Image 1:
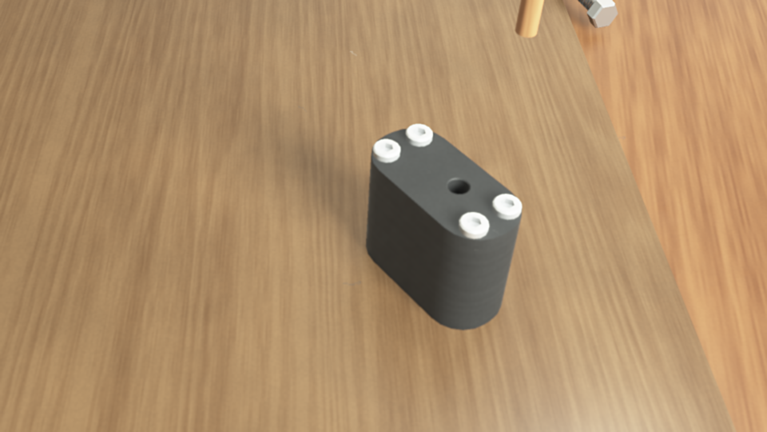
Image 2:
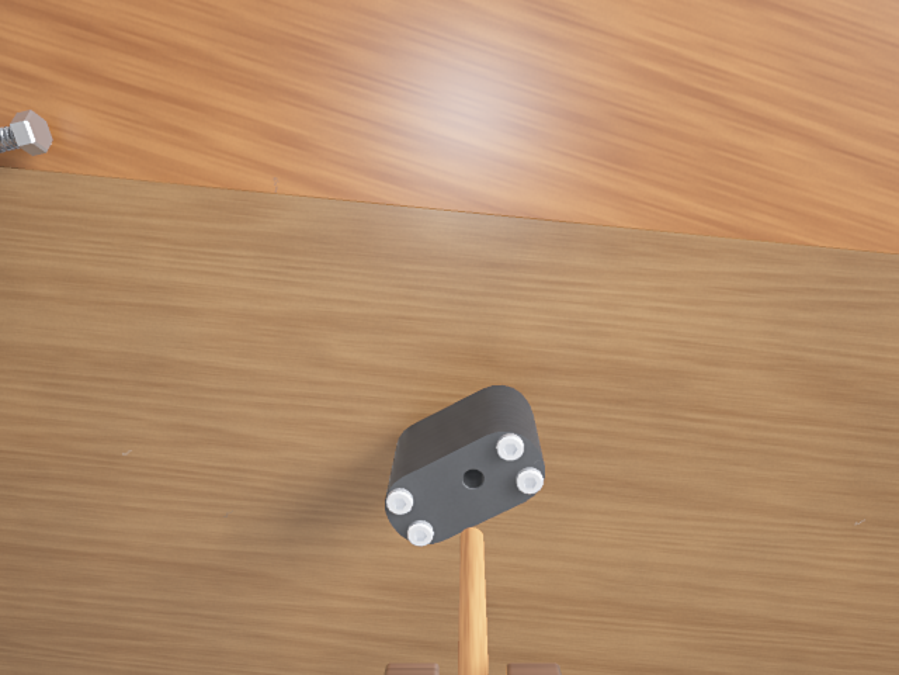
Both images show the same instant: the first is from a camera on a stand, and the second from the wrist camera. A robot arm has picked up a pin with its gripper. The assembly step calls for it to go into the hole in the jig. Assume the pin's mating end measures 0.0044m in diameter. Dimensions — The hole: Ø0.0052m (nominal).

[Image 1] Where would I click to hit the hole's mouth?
[458, 186]

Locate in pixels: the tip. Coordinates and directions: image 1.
[525, 31]

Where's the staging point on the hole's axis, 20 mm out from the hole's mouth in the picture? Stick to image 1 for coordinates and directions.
[468, 118]

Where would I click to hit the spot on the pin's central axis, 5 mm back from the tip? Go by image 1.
[530, 9]

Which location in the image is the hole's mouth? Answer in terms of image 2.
[473, 479]

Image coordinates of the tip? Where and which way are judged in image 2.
[471, 537]

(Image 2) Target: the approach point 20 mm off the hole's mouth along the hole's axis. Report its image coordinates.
[474, 522]

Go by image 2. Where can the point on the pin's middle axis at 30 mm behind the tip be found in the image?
[472, 645]

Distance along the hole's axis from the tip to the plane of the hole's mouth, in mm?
41 mm

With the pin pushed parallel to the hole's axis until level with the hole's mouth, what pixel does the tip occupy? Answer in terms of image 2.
[470, 444]

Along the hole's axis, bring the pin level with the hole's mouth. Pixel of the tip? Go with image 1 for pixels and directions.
[496, 181]

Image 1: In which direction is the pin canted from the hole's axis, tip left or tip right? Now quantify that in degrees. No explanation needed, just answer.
left, 1 deg

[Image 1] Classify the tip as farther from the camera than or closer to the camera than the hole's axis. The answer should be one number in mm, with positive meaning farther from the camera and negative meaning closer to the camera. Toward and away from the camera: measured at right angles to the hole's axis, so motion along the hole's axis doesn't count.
4

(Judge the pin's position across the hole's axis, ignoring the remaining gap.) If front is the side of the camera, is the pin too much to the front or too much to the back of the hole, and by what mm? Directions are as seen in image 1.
Too much to the back, 4 mm.

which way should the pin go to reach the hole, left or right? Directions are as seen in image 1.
left
